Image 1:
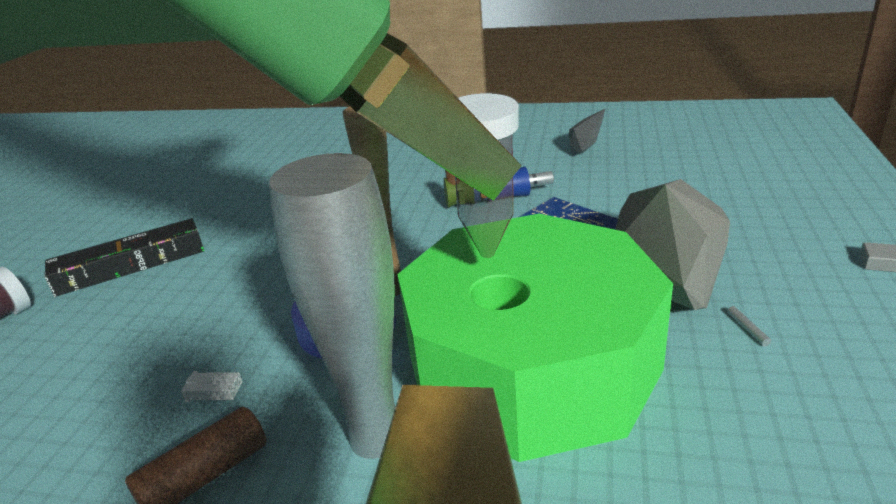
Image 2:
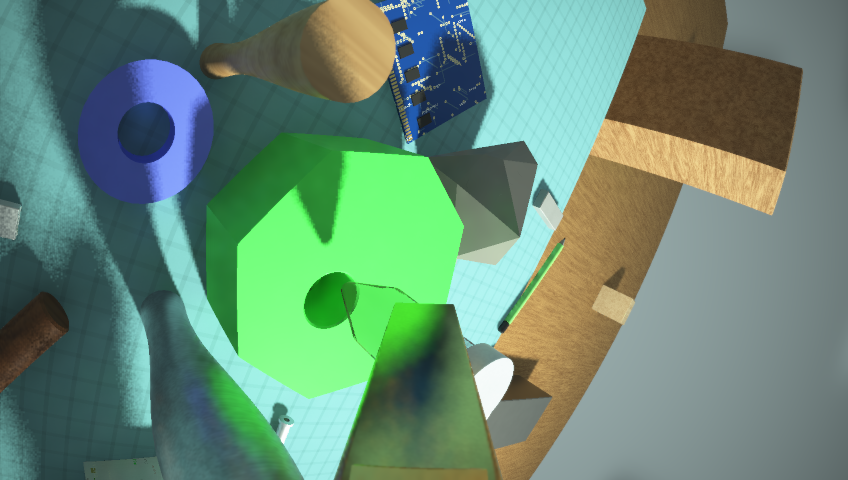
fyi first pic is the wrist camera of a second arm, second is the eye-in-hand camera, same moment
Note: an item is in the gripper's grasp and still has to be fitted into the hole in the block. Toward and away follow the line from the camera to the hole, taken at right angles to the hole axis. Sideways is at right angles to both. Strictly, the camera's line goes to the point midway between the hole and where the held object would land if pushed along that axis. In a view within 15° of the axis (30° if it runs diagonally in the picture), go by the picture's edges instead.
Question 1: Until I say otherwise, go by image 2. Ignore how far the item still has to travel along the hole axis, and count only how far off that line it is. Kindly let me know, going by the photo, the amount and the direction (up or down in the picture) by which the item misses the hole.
Up, 7.8 mm
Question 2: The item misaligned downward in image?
No
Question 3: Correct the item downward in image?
Yes
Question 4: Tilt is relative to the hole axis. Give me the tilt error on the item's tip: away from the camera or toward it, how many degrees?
Toward the camera, 2°
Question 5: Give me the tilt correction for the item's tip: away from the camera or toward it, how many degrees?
Away from the camera, 2°
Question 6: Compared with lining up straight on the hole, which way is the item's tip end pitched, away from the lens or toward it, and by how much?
Toward the lens, 2°
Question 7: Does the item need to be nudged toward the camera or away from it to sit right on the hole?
Away from it
